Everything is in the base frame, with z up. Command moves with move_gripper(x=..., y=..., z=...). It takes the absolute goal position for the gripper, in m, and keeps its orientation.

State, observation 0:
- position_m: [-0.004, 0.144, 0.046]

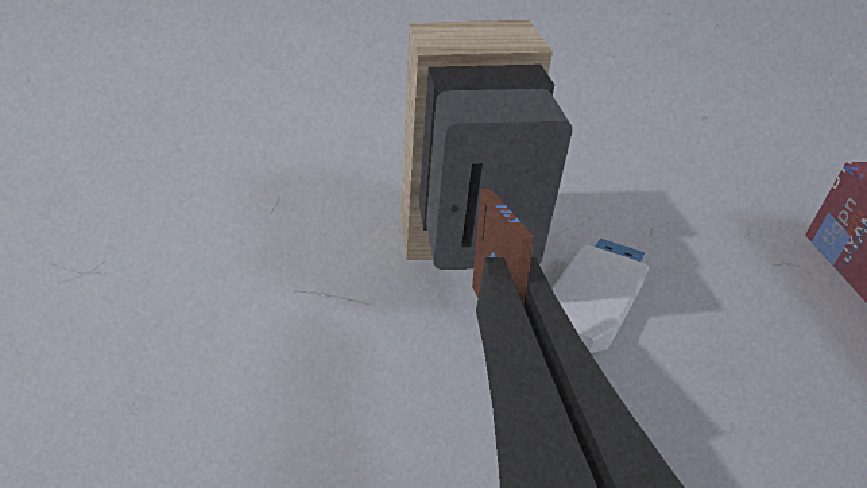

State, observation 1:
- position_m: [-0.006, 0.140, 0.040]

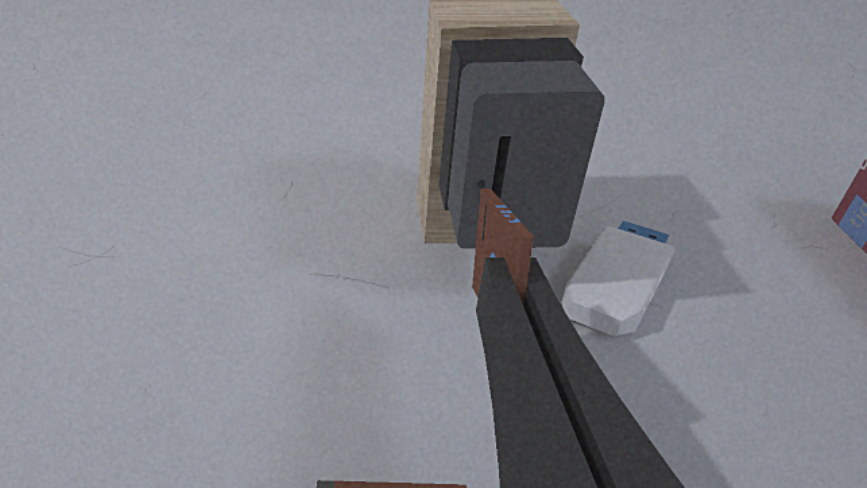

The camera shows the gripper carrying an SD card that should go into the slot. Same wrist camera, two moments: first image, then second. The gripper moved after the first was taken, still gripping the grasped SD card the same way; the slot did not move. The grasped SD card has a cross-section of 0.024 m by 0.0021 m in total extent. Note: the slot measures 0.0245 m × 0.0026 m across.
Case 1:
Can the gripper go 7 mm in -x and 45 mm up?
move_gripper(x=-0.013, y=0.140, z=0.085)
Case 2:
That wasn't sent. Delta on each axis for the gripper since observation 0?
[-0.002, -0.004, -0.006]
